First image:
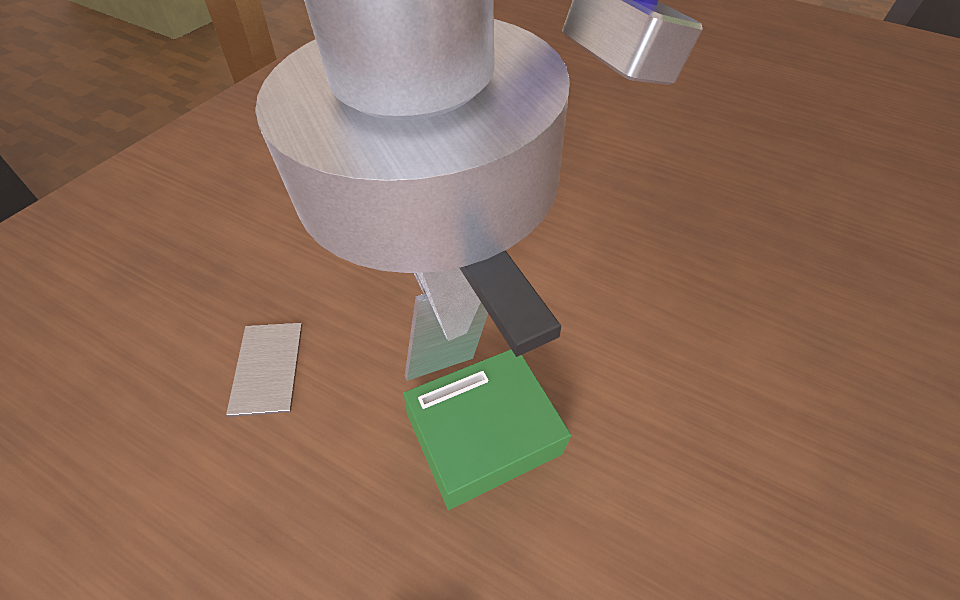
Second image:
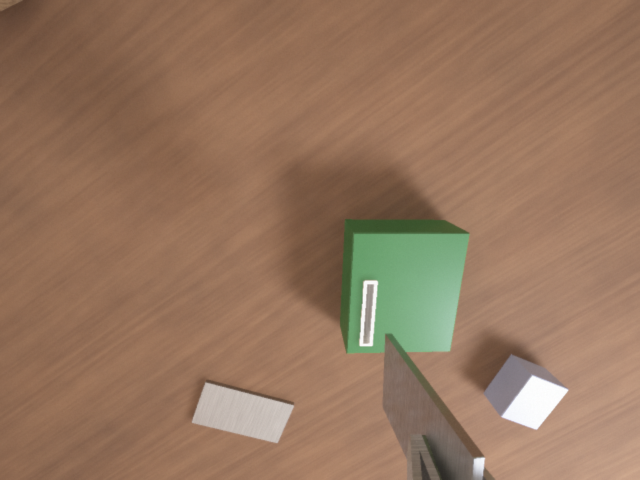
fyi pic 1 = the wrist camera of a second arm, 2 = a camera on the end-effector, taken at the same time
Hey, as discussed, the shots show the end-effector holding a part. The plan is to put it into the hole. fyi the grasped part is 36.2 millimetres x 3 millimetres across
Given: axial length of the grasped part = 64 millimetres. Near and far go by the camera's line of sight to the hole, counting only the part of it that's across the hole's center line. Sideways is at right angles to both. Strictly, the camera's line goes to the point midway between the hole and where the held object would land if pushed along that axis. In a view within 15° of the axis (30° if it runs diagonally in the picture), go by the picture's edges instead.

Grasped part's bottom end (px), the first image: [439, 367]
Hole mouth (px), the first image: [453, 388]
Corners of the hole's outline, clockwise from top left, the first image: [421, 398], [481, 373], [485, 379], [424, 404]
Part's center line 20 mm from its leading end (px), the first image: [444, 345]
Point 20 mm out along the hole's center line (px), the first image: [453, 371]
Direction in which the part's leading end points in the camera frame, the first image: [-0.19, 0.60, 0.77]
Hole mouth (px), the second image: [368, 314]
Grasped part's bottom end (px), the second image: [386, 370]
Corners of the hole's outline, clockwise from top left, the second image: [366, 283], [374, 283], [369, 343], [362, 343]
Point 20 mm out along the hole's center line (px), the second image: [377, 336]
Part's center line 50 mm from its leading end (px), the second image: [444, 470]
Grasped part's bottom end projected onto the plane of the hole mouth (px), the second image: [370, 328]
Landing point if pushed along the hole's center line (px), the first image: [440, 397]
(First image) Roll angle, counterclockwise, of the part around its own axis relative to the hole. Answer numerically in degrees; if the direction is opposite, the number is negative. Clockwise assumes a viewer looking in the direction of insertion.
0
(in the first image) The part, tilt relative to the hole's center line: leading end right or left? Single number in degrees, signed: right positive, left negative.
-8
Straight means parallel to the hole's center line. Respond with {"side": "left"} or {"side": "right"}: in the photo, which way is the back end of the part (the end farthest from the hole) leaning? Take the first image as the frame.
{"side": "right"}
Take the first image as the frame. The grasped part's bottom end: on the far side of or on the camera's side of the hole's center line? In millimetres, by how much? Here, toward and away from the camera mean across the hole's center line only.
Camera's side, 5.0 mm
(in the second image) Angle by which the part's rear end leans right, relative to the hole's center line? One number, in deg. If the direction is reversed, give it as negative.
+6
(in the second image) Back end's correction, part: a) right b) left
b
